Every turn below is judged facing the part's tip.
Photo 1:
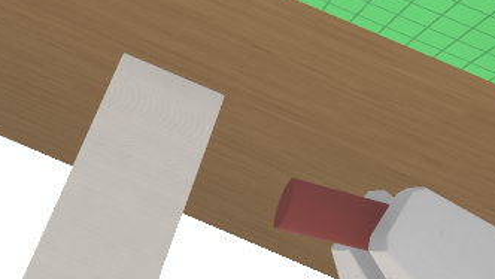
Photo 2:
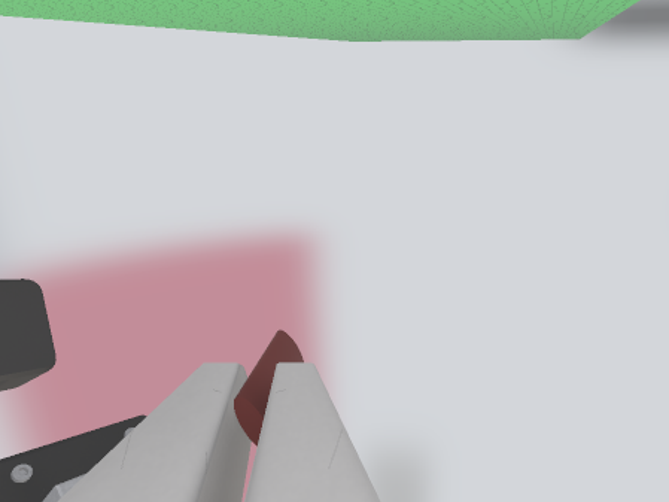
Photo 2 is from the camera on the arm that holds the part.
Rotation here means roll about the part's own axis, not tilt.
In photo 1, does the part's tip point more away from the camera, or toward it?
toward

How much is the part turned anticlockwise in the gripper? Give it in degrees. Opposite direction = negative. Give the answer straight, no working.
-28
